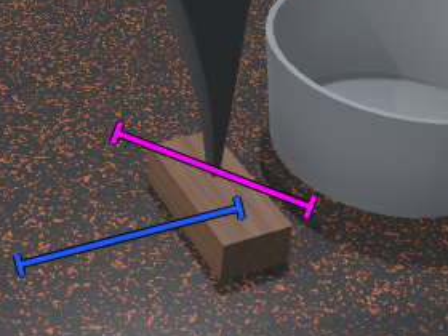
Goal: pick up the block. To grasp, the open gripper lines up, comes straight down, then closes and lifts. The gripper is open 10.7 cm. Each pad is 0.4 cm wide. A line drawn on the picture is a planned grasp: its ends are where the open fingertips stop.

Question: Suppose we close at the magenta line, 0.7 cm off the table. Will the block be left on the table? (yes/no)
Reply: yes
